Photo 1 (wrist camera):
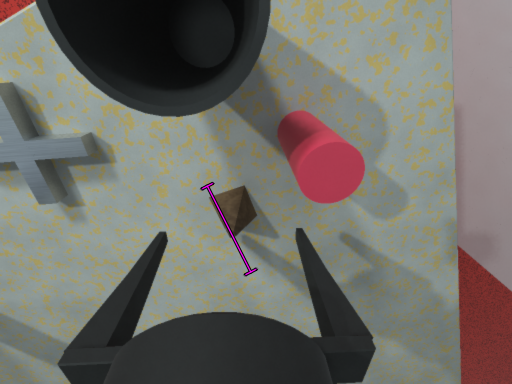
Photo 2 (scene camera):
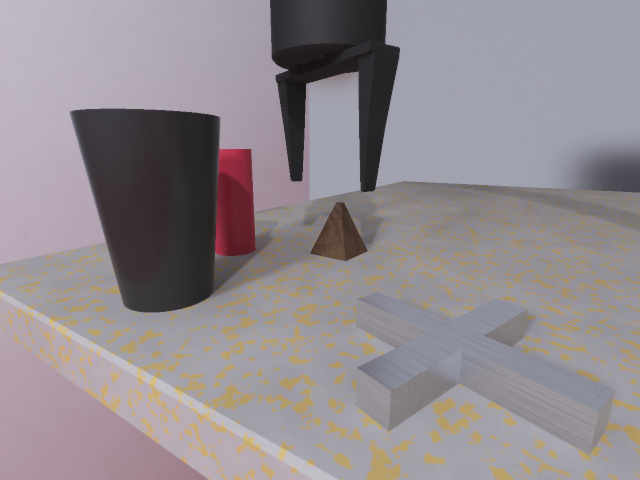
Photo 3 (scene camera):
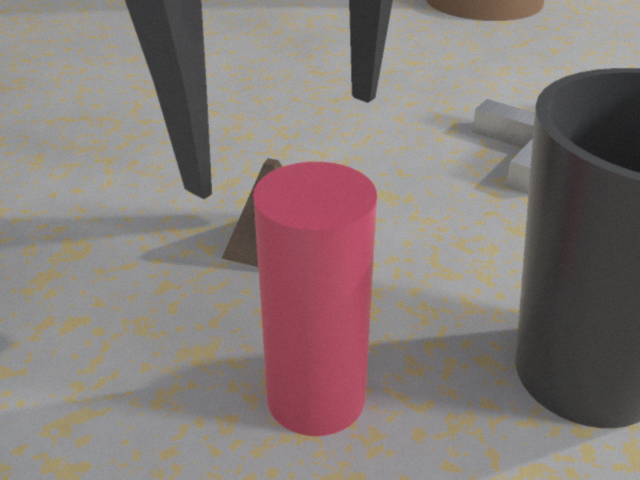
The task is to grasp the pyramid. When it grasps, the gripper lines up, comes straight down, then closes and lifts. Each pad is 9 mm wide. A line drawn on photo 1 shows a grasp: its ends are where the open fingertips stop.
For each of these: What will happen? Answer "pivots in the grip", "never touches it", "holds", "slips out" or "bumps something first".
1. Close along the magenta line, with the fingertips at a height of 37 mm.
holds
